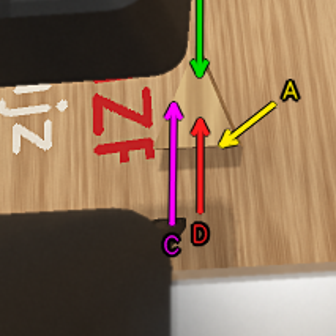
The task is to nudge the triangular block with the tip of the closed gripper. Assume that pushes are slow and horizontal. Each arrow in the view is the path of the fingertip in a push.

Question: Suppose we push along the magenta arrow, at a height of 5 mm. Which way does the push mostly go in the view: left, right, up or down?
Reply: up

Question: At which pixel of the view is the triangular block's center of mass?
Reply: [199, 113]

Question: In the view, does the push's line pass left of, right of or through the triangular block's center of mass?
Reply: Left of it

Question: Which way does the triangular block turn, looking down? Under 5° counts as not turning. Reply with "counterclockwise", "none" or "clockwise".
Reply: clockwise
